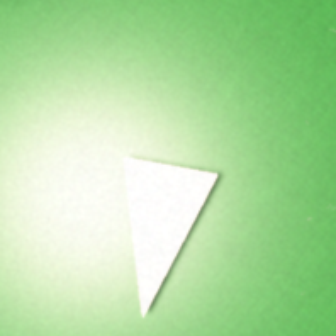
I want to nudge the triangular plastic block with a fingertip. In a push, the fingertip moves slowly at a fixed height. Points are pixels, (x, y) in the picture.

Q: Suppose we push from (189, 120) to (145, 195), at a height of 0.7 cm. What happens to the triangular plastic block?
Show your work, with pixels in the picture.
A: In the picture, it goes mostly down.
The center of mass is at (162, 215).
The push's line passes left of the center of mass.
Pushing down, left of the center of mass, turns it counterclockwise.
Answer: It slides, and turns counterclockwise by about 20° (seen from above).
